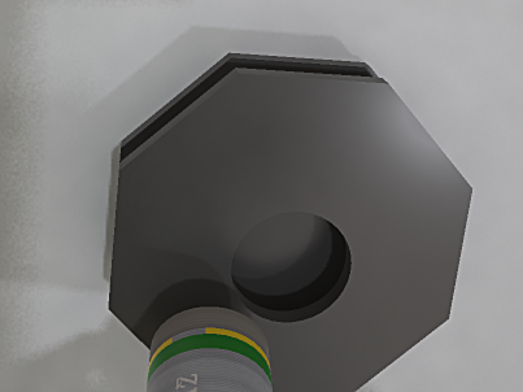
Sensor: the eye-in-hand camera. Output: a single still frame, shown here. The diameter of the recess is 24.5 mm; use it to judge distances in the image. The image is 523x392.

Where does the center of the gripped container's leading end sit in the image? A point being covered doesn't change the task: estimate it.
(209, 343)
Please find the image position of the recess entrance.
(291, 268)
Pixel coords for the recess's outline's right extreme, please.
(350, 252)
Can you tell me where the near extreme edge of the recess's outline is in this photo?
(279, 213)
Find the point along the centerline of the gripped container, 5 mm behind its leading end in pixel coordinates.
(209, 365)
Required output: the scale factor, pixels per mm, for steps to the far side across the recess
4.5
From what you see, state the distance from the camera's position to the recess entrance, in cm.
14.9 cm
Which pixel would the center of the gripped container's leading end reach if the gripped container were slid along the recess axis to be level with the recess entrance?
(205, 317)
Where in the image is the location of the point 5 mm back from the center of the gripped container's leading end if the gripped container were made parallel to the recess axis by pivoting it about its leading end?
(211, 361)
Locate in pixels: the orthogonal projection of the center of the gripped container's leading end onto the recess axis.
(300, 291)
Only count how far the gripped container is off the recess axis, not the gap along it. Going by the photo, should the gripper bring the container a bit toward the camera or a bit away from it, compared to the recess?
A bit toward the camera, 5.7 mm.
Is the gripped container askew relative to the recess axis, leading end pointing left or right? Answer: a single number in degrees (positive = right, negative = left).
7
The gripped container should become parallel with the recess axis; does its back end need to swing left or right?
right
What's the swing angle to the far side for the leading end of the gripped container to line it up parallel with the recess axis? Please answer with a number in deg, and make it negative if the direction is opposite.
8
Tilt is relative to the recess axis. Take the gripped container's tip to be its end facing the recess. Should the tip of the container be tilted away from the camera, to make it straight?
Yes
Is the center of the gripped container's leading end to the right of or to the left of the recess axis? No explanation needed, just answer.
left
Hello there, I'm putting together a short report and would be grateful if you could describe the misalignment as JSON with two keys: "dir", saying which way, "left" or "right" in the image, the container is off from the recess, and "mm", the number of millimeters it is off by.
{"dir": "left", "mm": 19.0}
